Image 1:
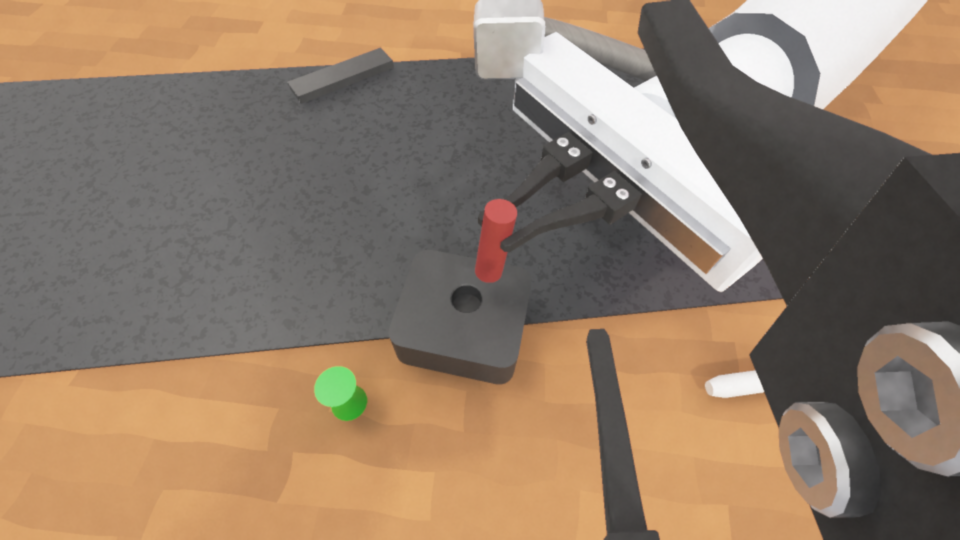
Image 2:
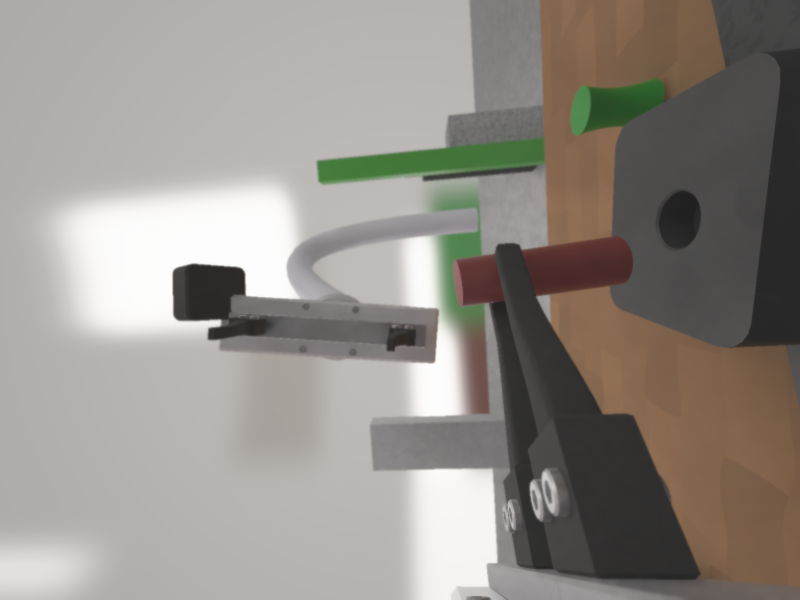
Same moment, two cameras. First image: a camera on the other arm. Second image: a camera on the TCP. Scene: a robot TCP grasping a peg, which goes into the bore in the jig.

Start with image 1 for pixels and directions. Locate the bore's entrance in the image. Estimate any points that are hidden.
(466,298)

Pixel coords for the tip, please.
(488,271)

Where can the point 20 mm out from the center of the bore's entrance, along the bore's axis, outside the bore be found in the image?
(466,278)

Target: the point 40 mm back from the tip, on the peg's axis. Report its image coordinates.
(499,216)

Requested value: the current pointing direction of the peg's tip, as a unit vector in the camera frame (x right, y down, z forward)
[-0.10, 0.56, 0.82]

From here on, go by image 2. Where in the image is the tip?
(616,260)

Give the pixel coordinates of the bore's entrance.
(676,220)

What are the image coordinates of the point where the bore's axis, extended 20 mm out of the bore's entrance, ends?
(602,226)

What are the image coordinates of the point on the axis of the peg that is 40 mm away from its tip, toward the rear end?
(470,281)

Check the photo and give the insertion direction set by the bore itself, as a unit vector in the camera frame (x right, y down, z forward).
[0.99, -0.06, -0.08]

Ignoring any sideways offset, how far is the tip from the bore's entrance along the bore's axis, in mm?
19.3 mm

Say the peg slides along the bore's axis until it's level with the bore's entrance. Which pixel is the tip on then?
(692,255)

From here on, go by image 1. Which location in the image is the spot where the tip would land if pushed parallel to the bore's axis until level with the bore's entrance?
(487,290)

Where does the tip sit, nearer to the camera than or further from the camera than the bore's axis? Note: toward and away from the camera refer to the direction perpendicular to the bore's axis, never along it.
further

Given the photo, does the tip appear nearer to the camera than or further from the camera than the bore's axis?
further

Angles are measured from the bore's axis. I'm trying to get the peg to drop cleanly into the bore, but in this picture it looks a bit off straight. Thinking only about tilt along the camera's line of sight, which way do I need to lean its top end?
Toward the camera

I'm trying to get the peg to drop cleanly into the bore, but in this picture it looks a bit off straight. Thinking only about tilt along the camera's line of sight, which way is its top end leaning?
Away from the camera

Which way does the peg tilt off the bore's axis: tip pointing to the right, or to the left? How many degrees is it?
left, 4.6°

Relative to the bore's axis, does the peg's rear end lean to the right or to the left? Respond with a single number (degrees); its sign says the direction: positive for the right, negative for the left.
+4.6

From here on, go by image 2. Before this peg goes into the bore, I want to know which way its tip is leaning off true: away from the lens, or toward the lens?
Away from the lens
